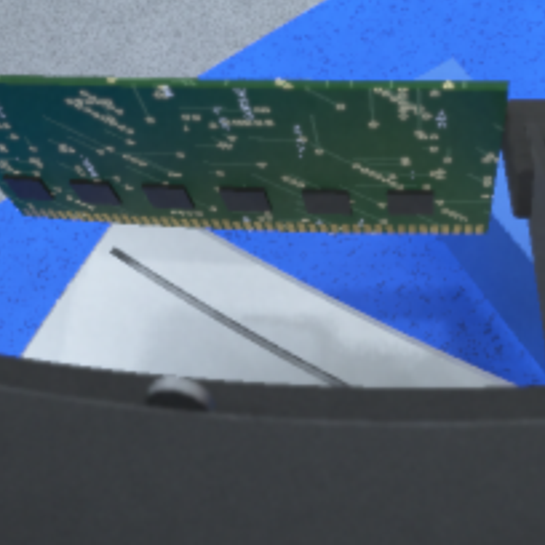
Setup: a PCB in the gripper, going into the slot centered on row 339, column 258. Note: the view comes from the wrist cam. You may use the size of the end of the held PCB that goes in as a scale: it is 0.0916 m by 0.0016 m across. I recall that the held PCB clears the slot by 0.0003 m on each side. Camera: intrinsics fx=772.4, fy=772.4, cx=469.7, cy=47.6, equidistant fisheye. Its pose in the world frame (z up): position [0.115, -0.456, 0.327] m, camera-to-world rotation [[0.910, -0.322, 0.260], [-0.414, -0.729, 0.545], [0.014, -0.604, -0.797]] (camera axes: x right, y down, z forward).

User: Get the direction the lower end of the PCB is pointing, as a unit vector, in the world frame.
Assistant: [-0.04, -0.02, -1.00]

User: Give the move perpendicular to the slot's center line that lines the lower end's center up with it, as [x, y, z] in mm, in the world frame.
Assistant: [-9.0, -6.8, 0.0]

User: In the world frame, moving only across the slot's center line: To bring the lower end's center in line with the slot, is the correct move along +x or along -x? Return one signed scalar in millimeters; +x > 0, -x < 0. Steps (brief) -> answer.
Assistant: Move right ≈ -5.4 mm, along [0.91, -0.41, 0.00]
Move down in the image ≈ 10.0 mm, along [-0.41, -0.91, 0.00]
x: -5.4 × 0.91 + 10.0 × -0.41 = -9.0 mm
Answer: -9.0

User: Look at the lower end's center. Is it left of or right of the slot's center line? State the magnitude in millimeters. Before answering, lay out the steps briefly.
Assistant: Lower end at (239, 226), slot at (258, 339)
Gap along the axis ≈ 43.0 mm
Pushed straight in, it lands at (284, 301)
Its miss has a component of 22.4 px right
Scale that way ≈ 4.16 px/mm
Offset = 22.4 / 4.16 = 5.4 mm
Answer: Right, 5.4 mm

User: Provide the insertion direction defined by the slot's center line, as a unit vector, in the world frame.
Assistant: [0.00, 0.00, -1.00]

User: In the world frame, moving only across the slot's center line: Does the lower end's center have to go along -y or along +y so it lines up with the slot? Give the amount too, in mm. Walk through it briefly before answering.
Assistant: Move right ≈ -5.4 mm, along [0.91, -0.41, 0.00]
Move down in the image ≈ 10.0 mm, along [-0.41, -0.91, 0.00]
y: -5.4 × -0.41 + 10.0 × -0.91 = -6.9 mm
Answer: -y, 6.9 mm

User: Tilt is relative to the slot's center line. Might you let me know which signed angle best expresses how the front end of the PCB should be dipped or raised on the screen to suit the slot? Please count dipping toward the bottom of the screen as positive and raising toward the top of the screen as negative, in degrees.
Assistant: -2°

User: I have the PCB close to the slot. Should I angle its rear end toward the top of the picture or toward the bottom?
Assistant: Bottom

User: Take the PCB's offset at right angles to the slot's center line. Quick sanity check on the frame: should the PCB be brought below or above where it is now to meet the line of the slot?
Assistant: Below

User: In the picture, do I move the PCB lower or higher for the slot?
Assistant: Move it lower in the picture.

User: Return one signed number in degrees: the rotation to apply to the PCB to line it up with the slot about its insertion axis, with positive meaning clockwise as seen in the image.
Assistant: 27

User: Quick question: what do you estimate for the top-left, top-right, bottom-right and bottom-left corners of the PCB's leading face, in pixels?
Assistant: (35, 210), (474, 226), (474, 234), (33, 217)

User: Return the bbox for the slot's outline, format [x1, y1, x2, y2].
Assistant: [114, 249, 432, 434]

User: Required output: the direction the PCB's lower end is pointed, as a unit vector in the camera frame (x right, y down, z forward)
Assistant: [-0.05, 0.63, 0.78]

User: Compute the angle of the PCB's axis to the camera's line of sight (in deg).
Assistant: 29°
